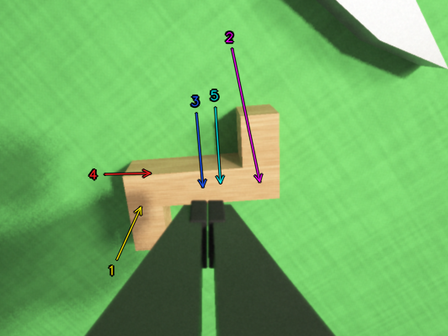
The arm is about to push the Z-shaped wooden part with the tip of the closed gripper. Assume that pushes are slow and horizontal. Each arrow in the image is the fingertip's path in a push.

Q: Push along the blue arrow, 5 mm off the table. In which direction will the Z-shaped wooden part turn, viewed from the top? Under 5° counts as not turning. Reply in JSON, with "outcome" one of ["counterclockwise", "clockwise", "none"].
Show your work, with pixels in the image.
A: The push goes from (196, 113) to (202, 186).
In the image, it goes mostly down.
The center of mass is at (201, 178). Projected to the push's height, it's at (202, 172).
The push's line passes through the center of mass.
Pushing down, through the center of mass, slides it with almost no turn.
Answer: {"outcome": "none"}
